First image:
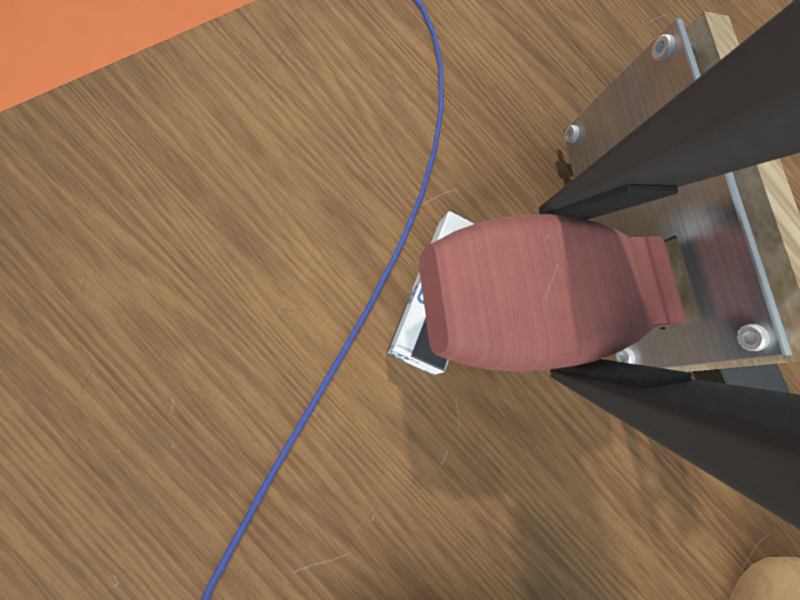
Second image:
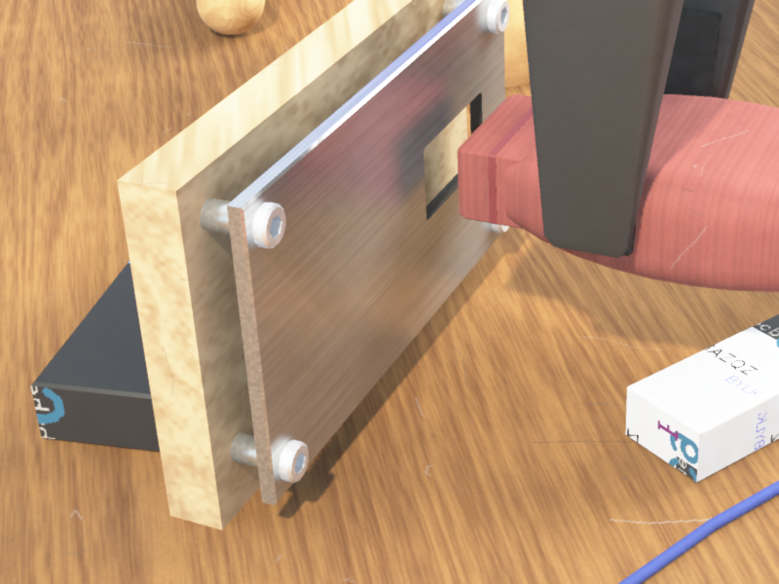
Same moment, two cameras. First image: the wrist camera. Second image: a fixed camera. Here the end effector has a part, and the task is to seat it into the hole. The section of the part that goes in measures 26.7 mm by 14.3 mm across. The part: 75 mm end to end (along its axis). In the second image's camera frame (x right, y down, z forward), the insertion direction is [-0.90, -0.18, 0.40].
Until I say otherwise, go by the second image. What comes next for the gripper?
Move the part 1.1 mm down in the image. Then guide it straight in.

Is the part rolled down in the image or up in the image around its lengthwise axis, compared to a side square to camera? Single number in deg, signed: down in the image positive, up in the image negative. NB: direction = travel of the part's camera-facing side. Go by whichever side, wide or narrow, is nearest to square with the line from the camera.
28.0

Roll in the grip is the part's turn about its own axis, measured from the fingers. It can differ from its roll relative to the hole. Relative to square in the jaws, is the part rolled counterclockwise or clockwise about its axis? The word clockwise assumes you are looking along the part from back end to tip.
Counterclockwise

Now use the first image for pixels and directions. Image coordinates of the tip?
[655, 284]

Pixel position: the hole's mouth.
[667, 283]

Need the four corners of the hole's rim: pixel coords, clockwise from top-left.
[638, 251], [676, 234], [701, 321], [659, 330]

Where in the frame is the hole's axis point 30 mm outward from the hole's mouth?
[590, 288]

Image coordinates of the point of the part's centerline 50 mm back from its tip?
[516, 293]

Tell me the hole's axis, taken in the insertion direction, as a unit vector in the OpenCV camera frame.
[0.95, -0.06, 0.31]

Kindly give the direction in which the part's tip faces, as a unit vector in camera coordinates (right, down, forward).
[0.95, -0.06, 0.31]

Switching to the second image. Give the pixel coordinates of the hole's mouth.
[454, 155]

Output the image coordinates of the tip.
[484, 154]

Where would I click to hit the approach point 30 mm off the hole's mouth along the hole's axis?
[604, 179]

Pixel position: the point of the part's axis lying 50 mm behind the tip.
[745, 195]

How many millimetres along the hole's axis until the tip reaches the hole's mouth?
6.2 mm

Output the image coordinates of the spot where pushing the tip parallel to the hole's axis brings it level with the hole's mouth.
[455, 149]

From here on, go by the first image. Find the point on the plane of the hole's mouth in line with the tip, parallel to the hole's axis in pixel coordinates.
[670, 283]
